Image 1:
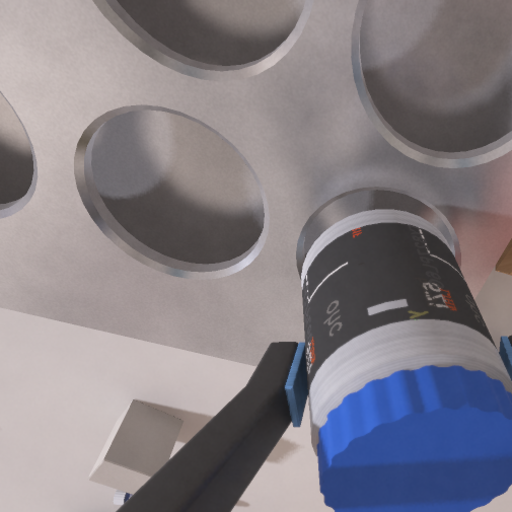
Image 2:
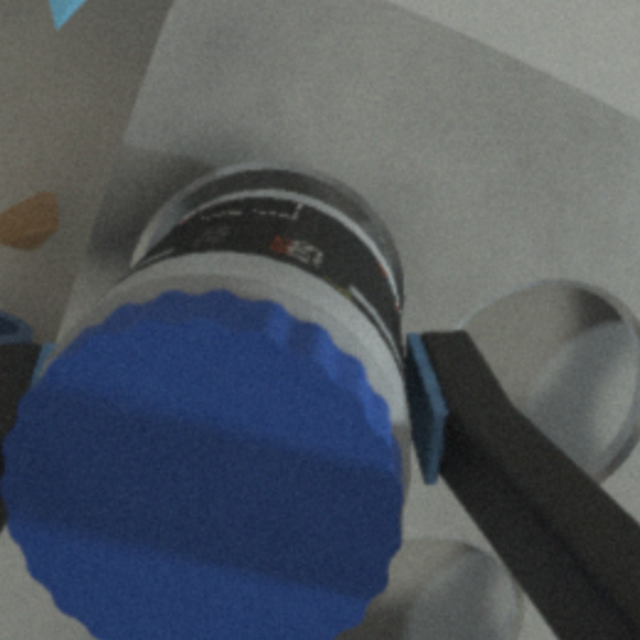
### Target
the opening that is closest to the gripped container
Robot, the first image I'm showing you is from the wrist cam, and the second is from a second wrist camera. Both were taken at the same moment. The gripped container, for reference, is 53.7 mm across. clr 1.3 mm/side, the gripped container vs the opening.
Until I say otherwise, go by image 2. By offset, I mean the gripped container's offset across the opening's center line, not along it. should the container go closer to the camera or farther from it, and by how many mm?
closer to the camera, 1.0 mm
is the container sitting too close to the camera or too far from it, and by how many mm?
too far from the camera, 1.0 mm
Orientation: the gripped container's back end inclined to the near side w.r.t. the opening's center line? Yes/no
Yes
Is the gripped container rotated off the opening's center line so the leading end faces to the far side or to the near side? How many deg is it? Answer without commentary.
Far side, 2°
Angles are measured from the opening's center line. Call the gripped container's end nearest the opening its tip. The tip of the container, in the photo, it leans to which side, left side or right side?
right
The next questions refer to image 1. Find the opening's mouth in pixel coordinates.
(379, 265)
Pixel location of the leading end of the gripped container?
(378, 276)
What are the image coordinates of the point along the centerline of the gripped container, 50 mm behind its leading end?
(404, 380)
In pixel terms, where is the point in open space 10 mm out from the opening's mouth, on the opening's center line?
(378, 281)
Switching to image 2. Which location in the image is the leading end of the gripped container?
(268, 316)
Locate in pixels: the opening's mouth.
(266, 299)
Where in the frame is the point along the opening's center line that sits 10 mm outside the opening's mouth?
(269, 314)
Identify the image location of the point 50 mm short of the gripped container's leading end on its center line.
(232, 414)
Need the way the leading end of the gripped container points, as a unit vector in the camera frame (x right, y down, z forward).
[0.16, -0.37, 0.92]
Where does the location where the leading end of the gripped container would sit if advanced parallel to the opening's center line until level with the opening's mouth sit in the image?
(266, 304)
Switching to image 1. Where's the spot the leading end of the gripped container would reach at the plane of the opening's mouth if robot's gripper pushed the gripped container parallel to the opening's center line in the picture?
(379, 263)
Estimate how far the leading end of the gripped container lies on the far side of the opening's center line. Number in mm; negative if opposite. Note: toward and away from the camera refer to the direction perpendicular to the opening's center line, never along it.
-1.0
